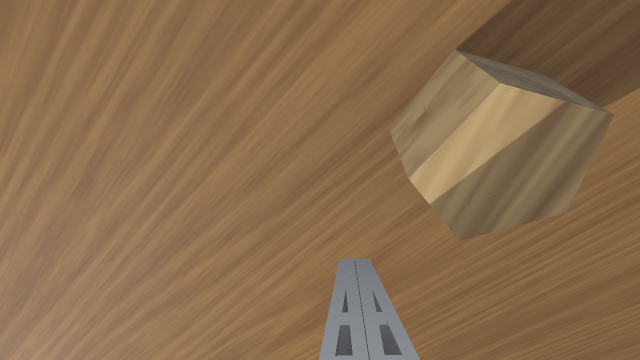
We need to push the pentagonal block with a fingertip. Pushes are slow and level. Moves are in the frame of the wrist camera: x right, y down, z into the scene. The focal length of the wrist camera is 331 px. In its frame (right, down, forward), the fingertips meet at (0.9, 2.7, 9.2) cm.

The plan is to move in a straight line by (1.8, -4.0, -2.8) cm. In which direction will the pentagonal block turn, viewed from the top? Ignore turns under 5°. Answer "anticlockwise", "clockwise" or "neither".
clockwise
